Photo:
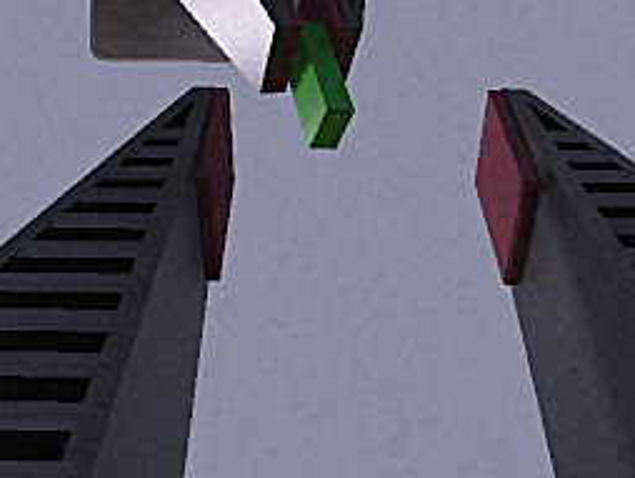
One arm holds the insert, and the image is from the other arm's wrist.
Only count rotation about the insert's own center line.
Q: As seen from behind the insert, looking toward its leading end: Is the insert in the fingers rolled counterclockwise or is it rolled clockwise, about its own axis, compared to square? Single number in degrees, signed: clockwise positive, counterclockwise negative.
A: -7
